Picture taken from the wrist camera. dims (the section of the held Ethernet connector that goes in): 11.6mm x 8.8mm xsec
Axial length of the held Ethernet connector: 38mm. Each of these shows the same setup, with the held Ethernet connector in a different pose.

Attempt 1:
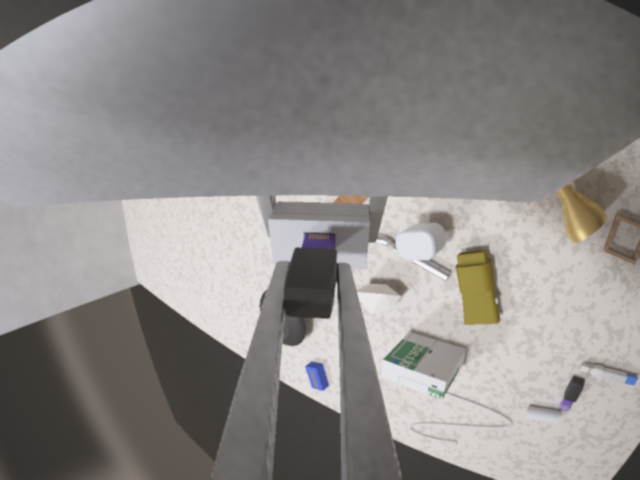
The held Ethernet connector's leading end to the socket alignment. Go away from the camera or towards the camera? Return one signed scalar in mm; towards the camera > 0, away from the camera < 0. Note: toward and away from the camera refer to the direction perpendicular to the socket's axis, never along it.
-0.1
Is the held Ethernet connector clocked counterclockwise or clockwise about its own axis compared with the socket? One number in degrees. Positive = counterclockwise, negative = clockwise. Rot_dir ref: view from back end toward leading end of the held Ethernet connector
0
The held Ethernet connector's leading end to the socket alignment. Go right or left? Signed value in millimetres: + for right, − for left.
0.0
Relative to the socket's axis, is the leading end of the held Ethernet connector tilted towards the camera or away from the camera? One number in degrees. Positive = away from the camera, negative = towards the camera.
0
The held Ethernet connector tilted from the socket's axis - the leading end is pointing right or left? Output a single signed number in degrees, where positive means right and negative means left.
0
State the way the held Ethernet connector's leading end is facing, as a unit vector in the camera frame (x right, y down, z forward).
[0.10, -0.50, 0.86]

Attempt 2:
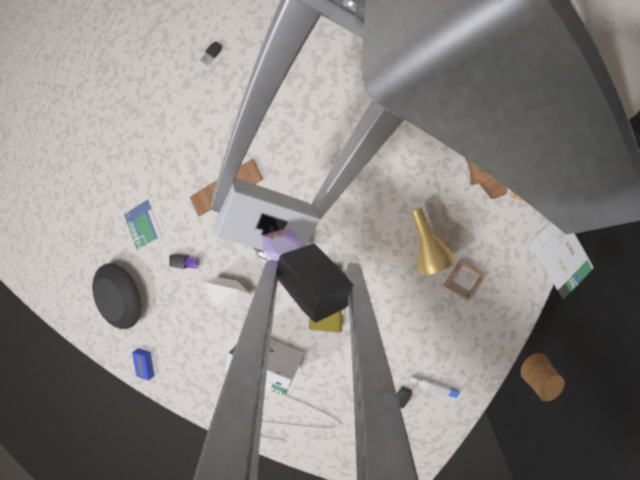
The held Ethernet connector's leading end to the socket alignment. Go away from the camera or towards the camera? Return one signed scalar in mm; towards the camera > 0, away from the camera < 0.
-1.6
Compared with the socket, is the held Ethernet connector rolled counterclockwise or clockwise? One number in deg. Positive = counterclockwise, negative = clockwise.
+24
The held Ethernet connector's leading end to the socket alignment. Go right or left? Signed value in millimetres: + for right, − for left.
+0.5
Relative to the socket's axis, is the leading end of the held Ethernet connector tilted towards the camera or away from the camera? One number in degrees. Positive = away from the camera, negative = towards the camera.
-13
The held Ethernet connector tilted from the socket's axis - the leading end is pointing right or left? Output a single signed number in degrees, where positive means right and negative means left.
-15
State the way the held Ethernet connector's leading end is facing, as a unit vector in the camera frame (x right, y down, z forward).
[-0.57, -0.56, 0.60]

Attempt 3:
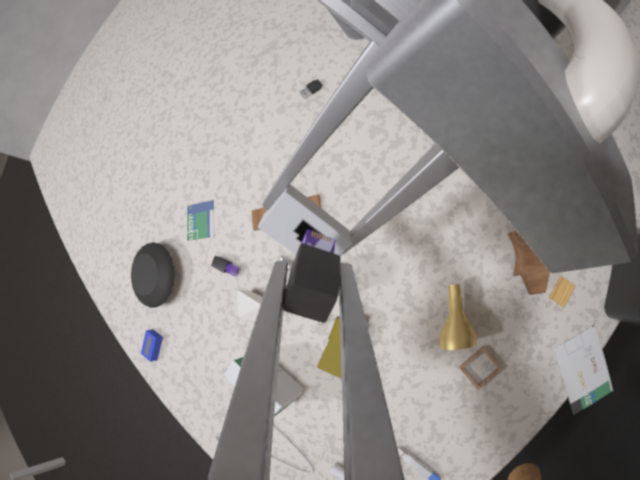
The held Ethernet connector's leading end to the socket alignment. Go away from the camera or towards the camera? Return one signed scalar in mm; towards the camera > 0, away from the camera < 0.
-5.9
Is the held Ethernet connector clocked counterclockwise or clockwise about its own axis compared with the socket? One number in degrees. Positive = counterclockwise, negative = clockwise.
+20
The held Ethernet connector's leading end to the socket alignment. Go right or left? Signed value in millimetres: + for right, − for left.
-4.5
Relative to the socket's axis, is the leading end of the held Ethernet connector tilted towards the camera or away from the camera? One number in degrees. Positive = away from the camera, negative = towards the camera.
-8
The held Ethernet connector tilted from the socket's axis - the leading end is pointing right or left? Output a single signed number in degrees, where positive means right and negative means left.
+4
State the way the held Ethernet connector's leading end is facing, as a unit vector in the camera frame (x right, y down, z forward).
[0.07, -0.51, 0.86]

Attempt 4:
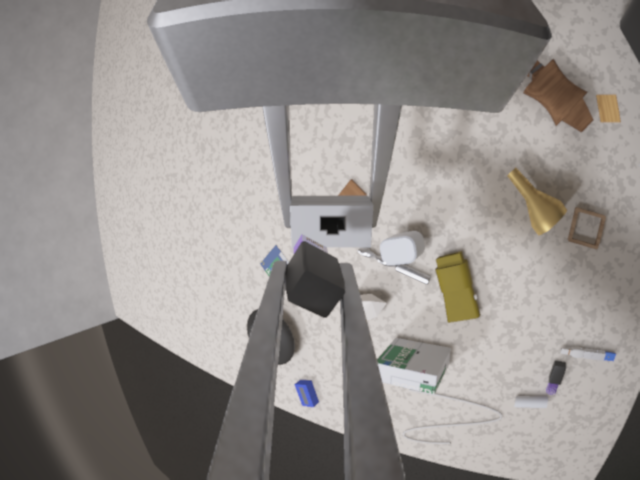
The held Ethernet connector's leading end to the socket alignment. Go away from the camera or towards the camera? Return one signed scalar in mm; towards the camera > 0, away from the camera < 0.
-0.8
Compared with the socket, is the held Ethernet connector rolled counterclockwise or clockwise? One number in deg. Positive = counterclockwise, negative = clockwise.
-31
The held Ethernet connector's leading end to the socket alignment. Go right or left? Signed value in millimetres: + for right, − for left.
+10.2
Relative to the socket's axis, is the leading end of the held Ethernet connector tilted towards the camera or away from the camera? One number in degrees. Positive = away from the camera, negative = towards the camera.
+2
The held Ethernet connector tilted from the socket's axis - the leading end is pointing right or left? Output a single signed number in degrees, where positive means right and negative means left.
-4
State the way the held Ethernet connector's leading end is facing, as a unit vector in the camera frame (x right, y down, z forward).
[-0.08, -0.36, 0.93]

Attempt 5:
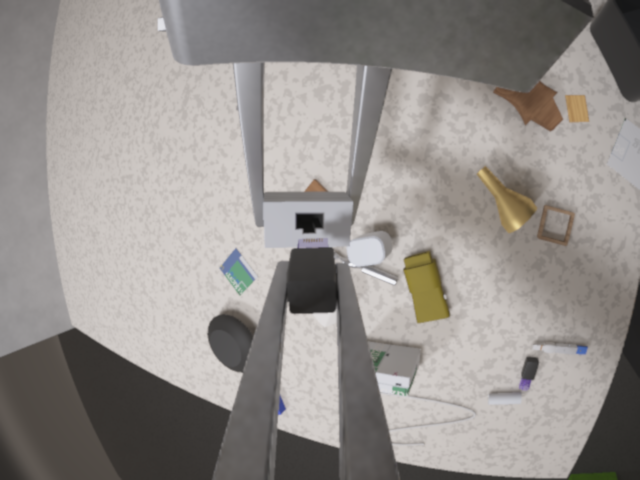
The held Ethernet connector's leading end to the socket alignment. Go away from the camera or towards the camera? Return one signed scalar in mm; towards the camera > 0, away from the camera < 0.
+4.0
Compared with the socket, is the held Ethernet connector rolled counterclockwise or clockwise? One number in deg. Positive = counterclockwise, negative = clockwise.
+5
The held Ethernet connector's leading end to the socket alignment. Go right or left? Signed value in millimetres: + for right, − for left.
+1.5
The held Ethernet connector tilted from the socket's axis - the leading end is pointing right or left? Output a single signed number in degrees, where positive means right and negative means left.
+7
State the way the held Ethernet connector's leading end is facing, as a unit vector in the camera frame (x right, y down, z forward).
[0.00, -0.39, 0.92]

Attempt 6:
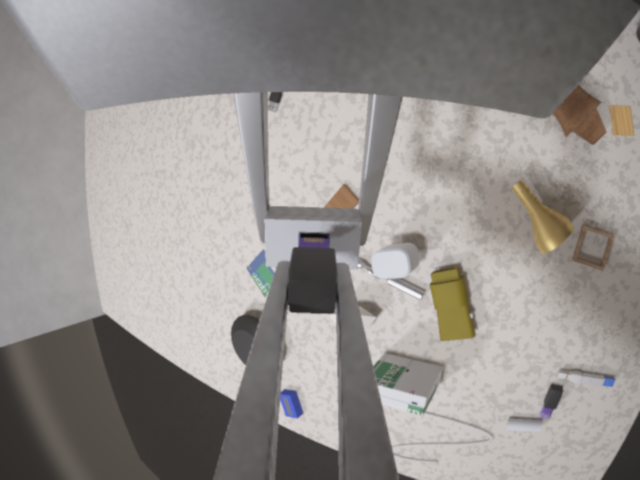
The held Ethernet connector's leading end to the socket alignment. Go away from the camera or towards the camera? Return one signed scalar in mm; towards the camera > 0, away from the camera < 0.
0.0
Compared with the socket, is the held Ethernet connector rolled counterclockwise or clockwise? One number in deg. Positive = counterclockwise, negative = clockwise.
0
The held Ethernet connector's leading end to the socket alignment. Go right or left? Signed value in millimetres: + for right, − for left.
0.0
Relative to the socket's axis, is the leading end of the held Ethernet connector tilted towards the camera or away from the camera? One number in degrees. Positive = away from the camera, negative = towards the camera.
0
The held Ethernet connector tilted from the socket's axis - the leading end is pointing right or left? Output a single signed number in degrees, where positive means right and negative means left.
0
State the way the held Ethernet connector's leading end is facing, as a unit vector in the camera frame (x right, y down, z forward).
[0.00, -0.39, 0.92]

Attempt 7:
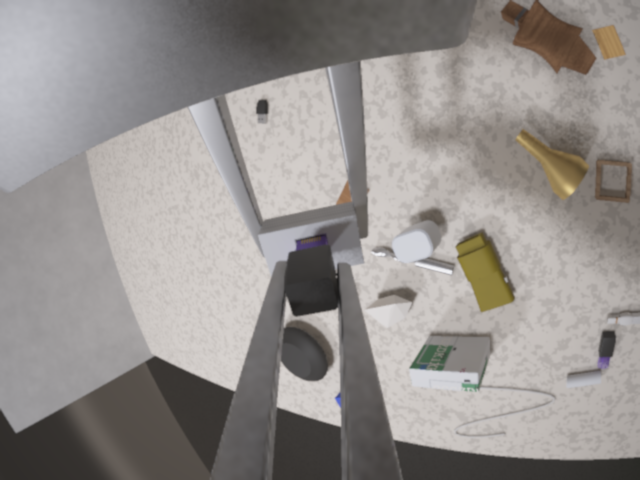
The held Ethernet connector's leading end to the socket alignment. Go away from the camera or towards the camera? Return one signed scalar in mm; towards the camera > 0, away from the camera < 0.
0.0
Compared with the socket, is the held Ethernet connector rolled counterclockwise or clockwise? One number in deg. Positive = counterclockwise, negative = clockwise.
0
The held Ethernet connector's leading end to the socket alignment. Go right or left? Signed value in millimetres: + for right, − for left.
-0.2
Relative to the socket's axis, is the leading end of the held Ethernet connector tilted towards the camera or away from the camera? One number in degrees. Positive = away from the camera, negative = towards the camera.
0
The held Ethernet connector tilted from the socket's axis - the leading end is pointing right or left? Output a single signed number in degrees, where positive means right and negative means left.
0
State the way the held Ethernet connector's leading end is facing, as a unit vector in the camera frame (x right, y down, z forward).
[-0.01, -0.40, 0.92]

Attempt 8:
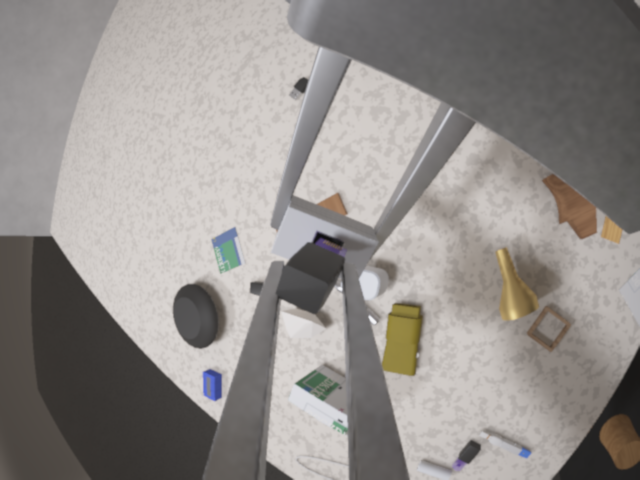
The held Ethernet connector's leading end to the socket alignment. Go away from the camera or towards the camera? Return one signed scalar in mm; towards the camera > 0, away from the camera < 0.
+1.2
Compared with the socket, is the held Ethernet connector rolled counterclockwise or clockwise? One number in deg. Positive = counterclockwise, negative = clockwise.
+4
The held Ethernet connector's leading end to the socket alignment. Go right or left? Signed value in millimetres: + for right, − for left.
-1.4
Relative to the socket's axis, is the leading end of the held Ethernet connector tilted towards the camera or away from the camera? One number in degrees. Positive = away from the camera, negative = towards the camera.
+7
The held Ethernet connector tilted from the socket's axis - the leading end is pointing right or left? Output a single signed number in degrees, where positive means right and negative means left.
+15
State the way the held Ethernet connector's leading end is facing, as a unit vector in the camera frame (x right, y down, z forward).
[0.27, -0.28, 0.92]
